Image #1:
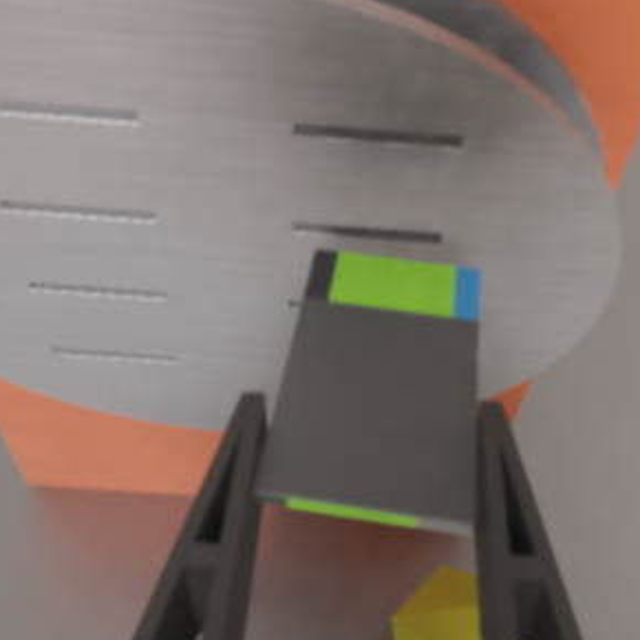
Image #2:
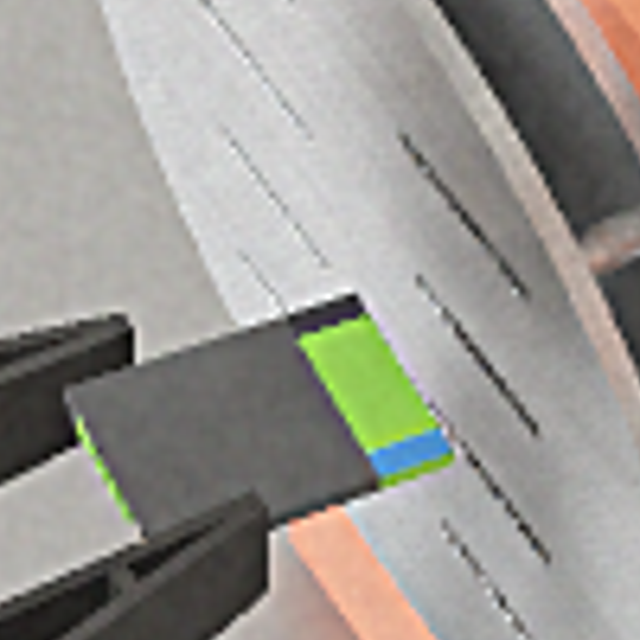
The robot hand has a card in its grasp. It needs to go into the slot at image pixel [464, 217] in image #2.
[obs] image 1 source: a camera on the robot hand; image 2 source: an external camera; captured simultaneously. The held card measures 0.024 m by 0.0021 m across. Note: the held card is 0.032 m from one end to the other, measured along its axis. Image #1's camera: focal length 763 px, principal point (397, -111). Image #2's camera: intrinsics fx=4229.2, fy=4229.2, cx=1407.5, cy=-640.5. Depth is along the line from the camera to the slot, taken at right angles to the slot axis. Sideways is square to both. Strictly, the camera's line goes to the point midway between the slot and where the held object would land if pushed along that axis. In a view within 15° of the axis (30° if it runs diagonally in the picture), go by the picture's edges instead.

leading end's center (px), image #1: (396, 263)
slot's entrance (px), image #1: (378, 136)
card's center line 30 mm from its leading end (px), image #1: (365, 493)
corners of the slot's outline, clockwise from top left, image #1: (294, 124), (464, 137), (461, 149), (294, 136)
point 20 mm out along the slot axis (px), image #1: (371, 271)
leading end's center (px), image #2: (404, 376)
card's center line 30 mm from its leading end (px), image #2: (126, 472)
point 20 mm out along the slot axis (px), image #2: (292, 315)
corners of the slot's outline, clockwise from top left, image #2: (401, 131), (527, 290), (528, 306), (403, 147)
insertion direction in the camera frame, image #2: [0.76, -0.39, 0.52]
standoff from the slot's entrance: 10.7 mm
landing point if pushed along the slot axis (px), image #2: (492, 324)
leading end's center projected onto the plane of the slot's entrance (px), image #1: (398, 196)
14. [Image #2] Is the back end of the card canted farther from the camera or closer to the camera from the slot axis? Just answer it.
closer
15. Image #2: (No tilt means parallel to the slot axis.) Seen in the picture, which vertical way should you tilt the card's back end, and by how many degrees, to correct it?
Down, 11°
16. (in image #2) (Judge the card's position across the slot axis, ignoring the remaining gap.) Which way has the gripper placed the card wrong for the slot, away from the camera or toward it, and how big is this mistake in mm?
Away from the camera, 10.2 mm.
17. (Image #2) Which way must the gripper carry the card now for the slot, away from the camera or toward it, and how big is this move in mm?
Toward the camera, 10.2 mm.
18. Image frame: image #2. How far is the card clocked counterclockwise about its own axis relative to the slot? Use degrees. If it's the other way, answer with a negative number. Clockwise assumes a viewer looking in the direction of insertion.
4
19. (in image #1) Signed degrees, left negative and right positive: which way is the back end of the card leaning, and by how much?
-6°
